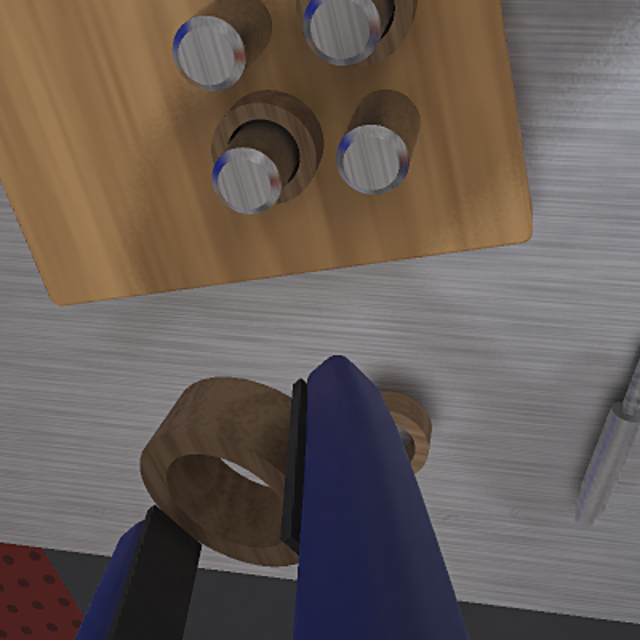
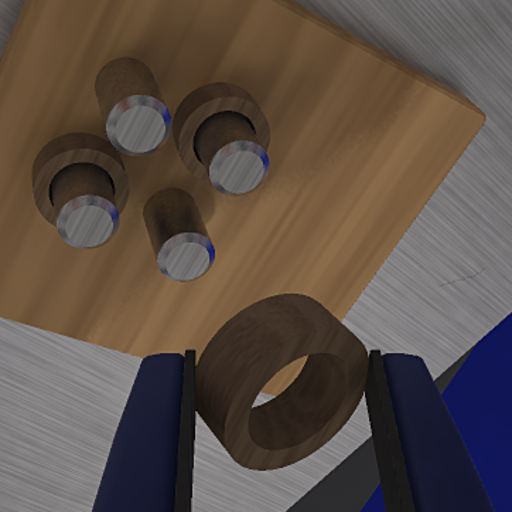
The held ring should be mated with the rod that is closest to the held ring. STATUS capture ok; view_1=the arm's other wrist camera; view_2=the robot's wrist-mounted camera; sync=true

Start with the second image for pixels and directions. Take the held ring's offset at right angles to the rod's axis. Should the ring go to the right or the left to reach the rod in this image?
The left

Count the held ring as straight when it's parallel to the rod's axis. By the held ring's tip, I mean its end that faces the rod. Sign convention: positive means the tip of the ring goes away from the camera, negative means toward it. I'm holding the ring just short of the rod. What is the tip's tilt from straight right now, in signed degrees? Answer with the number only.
-5

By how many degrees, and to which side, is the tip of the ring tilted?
16° to the left
